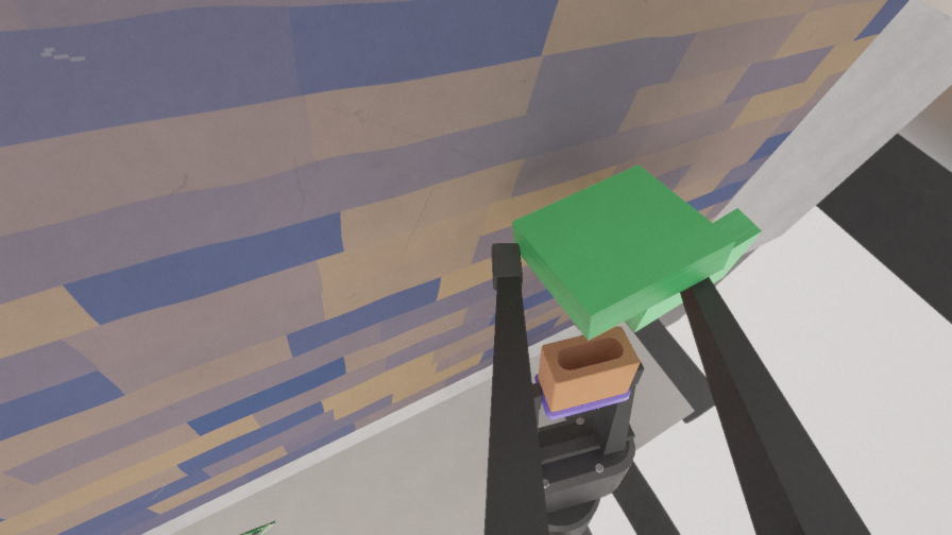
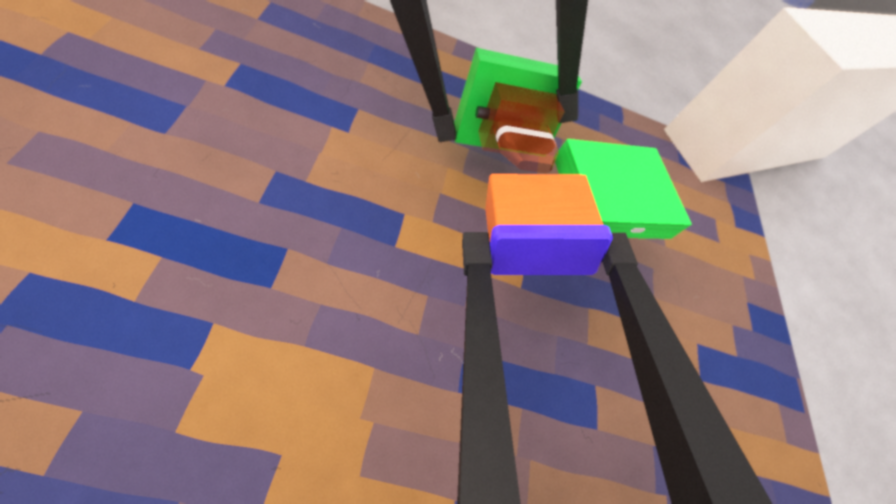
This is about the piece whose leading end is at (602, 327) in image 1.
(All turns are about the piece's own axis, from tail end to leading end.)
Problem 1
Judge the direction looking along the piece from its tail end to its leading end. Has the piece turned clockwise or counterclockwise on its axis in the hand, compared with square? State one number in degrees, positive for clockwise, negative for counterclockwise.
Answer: -26
